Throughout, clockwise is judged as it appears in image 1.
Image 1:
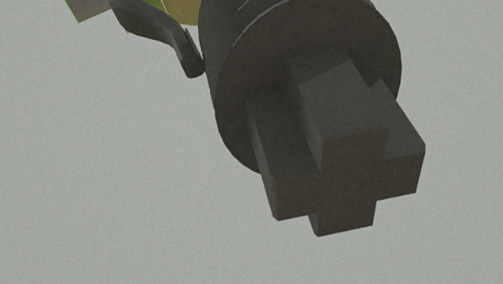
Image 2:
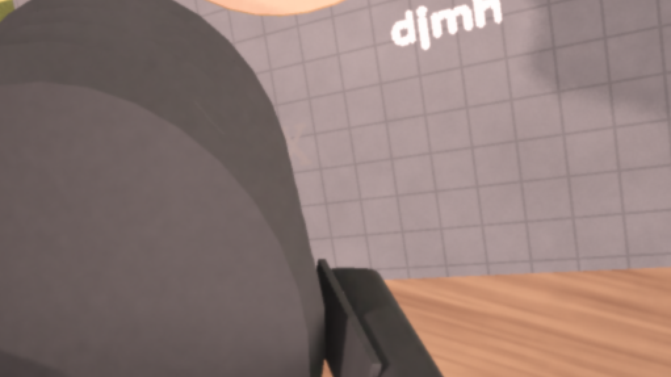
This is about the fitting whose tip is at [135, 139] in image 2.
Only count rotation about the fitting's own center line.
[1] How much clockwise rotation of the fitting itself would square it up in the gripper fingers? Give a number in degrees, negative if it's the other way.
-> -13
